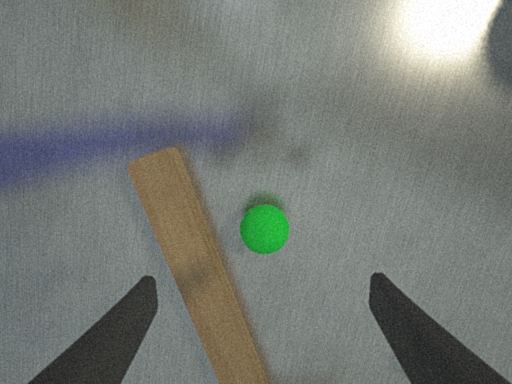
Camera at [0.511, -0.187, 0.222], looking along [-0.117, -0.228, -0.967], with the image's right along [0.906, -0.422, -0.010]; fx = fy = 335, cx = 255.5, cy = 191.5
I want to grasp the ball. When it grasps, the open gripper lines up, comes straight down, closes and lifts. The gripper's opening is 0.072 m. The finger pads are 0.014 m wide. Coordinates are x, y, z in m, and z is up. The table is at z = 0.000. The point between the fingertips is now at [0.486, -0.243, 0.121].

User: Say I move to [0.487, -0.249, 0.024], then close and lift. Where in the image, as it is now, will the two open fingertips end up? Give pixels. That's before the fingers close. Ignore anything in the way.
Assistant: [208, 214] and [323, 212]

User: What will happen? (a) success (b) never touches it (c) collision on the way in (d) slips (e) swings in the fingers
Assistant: d
